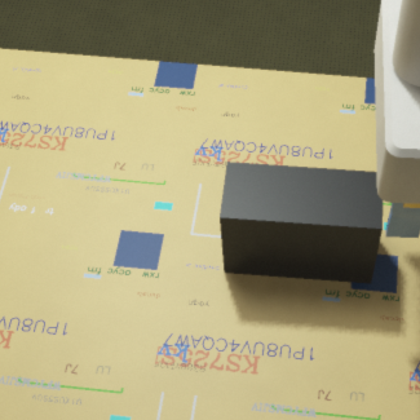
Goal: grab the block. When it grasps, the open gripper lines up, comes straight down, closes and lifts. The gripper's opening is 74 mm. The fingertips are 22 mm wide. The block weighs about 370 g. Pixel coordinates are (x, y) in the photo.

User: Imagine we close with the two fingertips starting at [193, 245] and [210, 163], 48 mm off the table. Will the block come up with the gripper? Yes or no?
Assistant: No
